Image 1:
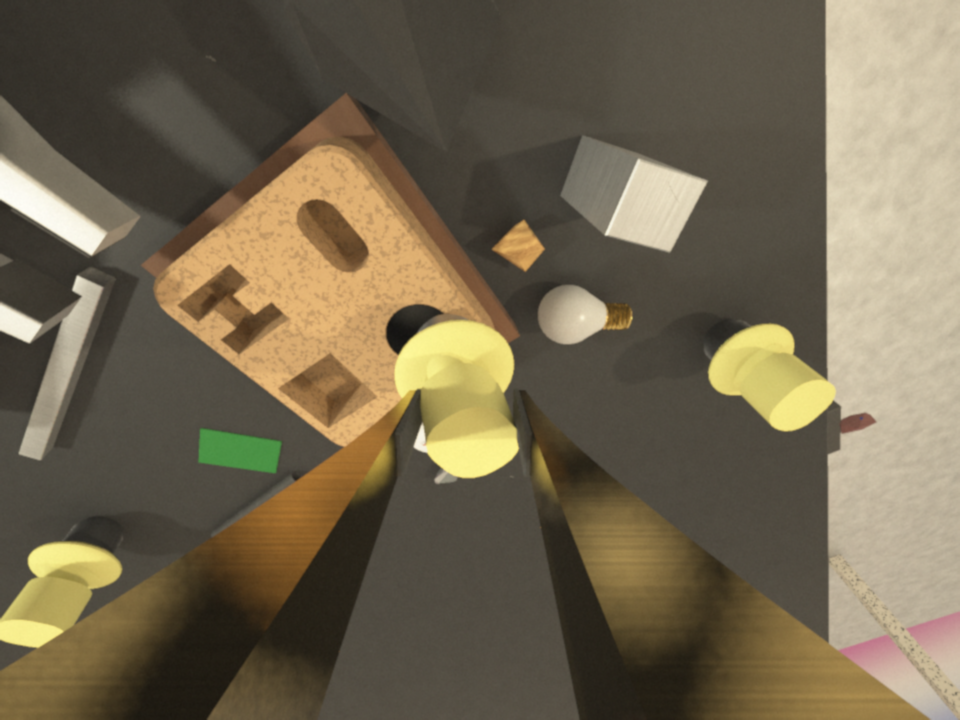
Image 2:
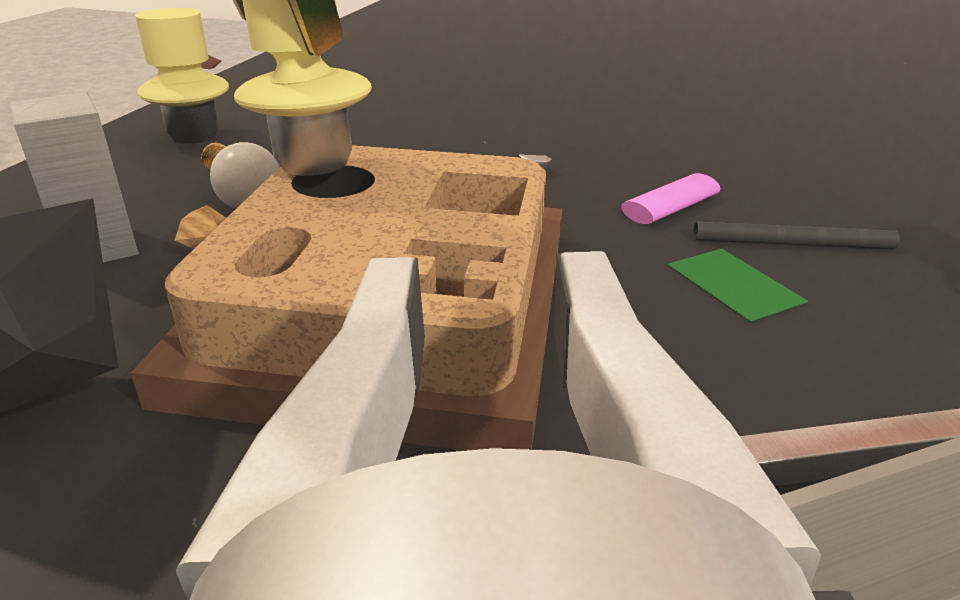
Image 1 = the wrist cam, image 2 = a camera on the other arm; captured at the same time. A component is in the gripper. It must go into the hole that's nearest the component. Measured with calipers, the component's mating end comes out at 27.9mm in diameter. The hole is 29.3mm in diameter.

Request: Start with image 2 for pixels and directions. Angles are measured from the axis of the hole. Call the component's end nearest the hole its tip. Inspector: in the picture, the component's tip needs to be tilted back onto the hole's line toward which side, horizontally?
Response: Left
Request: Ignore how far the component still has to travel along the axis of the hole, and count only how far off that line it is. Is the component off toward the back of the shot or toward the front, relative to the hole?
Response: Toward the back
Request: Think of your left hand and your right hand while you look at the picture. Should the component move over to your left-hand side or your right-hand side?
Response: It should move over to the right-hand side.
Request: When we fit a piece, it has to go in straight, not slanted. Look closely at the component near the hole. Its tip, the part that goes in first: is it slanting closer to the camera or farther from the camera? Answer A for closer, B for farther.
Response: A
